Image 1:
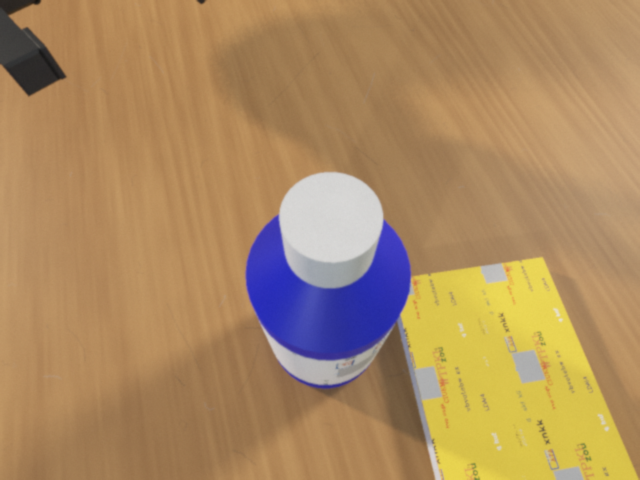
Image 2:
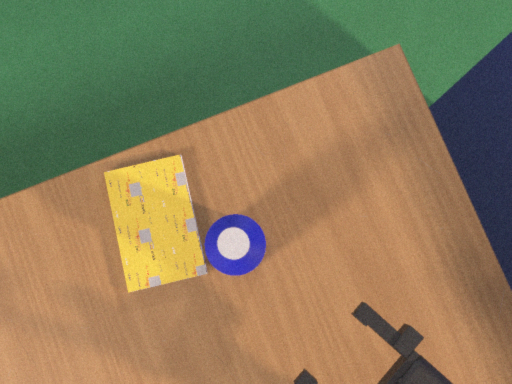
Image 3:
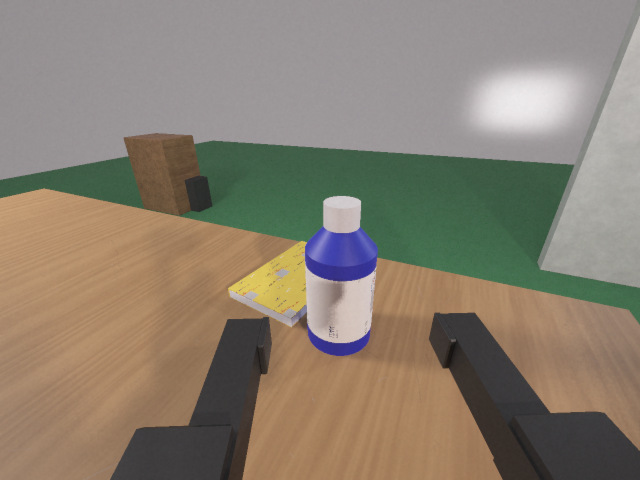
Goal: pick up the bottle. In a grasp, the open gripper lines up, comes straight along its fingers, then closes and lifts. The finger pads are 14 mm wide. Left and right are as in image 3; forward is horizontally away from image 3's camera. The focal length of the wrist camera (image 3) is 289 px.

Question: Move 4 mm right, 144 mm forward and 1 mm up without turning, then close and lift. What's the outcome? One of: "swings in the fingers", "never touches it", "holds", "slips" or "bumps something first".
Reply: holds
